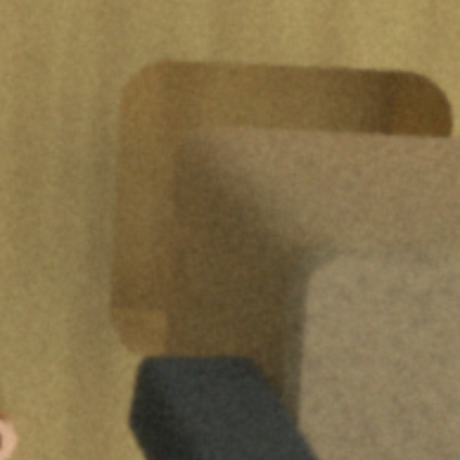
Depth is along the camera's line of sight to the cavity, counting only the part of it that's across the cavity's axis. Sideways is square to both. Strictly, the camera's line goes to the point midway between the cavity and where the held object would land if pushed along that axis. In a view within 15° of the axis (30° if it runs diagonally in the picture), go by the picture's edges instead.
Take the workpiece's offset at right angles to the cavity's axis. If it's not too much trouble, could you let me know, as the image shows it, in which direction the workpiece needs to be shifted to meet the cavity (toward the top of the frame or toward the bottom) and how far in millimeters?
Toward the top of the frame, 0.9 mm
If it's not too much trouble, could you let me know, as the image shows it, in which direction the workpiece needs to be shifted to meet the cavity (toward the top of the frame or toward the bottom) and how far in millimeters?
Toward the top of the frame, 0.9 mm
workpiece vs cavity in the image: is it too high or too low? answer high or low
low
